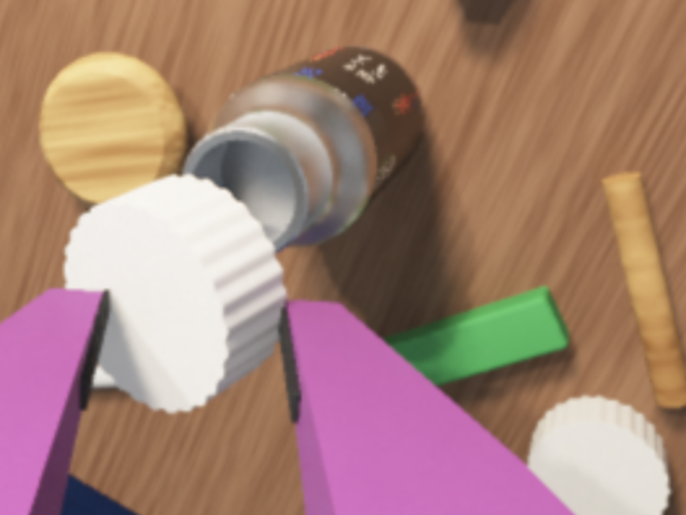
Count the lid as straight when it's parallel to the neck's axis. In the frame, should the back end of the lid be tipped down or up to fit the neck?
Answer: up

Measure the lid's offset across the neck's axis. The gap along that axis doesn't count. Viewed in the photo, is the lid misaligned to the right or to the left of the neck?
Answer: Right

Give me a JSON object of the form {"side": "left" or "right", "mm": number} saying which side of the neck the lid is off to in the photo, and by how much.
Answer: {"side": "right", "mm": 7.0}

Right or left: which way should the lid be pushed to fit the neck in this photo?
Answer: It should be pushed to the left.

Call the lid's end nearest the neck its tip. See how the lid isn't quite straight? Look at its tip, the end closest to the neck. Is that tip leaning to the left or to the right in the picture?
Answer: Right

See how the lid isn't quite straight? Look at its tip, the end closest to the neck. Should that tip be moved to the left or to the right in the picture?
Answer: Left

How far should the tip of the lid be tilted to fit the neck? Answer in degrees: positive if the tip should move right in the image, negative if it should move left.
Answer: -18.2°

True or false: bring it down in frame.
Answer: False

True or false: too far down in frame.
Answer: True

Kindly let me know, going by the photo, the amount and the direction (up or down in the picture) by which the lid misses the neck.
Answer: Down, 3.2 mm
